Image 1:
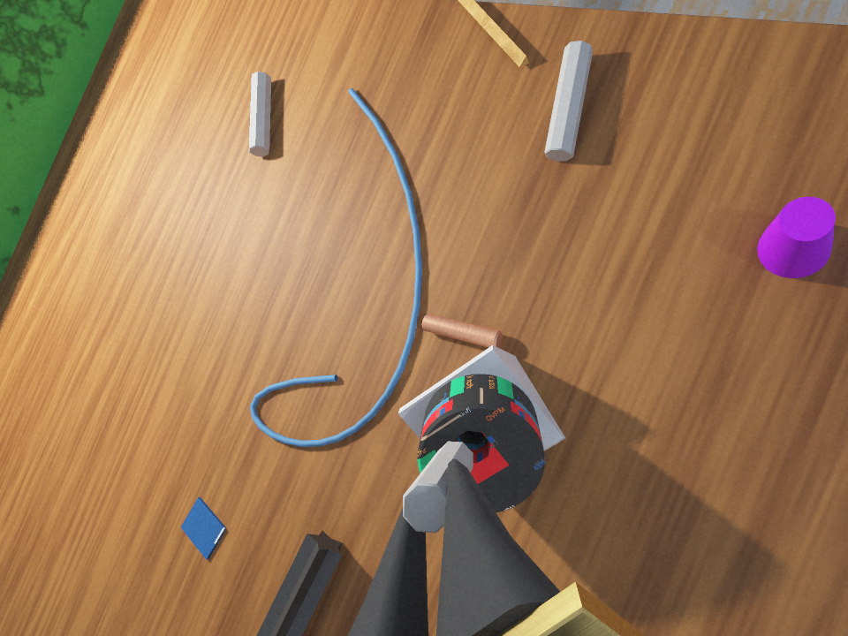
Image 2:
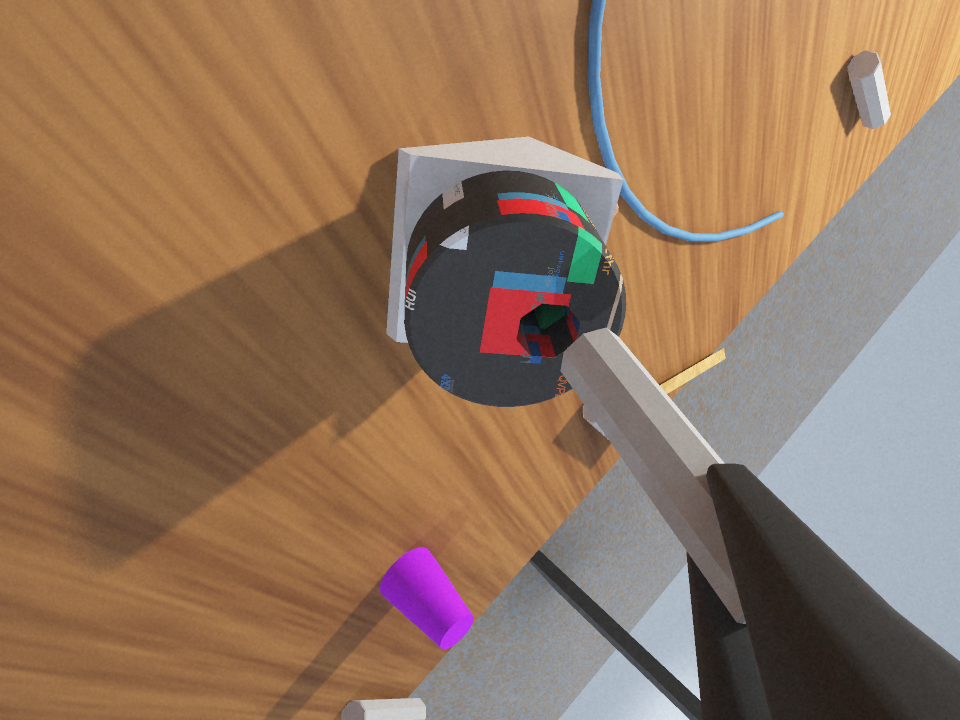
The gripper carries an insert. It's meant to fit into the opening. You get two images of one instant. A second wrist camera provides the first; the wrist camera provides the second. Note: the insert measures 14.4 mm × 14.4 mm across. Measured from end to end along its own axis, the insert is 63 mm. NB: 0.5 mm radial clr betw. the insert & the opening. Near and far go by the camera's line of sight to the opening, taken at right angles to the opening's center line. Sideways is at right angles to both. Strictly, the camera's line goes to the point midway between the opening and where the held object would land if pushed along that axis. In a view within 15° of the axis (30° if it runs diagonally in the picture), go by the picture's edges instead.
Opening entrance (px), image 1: (472, 447)
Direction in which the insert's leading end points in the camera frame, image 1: [0.19, 0.02, 0.98]
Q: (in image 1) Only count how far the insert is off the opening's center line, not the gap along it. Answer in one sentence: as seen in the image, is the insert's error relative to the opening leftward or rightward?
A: Its error is leftward.
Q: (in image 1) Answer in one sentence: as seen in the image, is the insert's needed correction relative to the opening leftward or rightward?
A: Its needed correction is rightward.
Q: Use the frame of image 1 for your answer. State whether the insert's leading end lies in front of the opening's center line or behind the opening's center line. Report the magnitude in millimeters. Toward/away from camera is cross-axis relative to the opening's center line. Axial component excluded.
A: 2.6 mm in front
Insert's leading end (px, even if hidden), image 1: (455, 459)
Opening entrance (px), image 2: (548, 331)
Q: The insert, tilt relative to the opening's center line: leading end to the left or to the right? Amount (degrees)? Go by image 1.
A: 6 degrees right
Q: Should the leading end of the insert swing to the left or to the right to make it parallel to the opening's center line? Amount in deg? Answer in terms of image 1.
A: 6 degrees left
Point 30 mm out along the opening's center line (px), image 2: (572, 405)
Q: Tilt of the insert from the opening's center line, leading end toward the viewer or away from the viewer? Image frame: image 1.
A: Away
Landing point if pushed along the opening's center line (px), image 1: (456, 440)
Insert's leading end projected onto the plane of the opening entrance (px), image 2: (575, 321)
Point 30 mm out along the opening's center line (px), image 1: (471, 489)
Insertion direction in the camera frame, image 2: [-0.08, -0.56, 0.82]
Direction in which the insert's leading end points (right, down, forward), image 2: [-0.38, -0.65, 0.65]
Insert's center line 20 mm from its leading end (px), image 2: (635, 413)
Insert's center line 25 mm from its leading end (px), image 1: (446, 474)
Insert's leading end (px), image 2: (588, 352)
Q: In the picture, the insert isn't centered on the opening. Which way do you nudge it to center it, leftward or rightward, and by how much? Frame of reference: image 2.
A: Leftward, 7.3 mm
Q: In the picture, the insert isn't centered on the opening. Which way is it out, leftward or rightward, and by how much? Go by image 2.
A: Rightward, 7.3 mm
